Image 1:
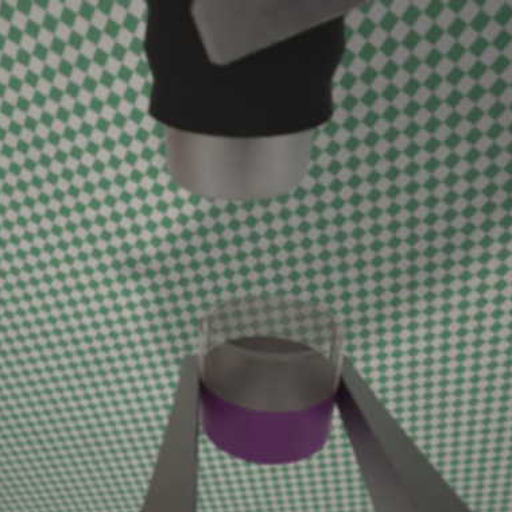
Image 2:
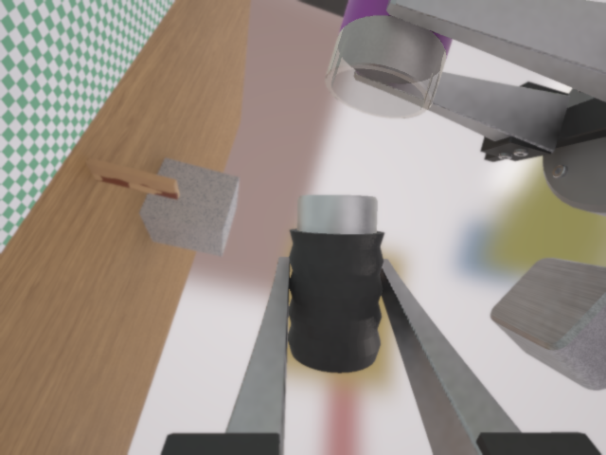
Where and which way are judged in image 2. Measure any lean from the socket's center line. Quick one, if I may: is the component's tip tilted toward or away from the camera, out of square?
Toward

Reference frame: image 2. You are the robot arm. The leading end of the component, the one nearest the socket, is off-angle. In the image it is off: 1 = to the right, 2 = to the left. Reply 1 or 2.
2

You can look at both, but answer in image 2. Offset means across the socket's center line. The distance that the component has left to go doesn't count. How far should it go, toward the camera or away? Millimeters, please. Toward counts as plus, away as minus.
+8.1 mm

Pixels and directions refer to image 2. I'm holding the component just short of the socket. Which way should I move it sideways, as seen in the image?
Right.

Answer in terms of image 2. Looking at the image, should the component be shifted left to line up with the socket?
No

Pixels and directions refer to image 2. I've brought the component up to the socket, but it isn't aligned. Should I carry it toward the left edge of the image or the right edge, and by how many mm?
The right edge, 2.2 mm
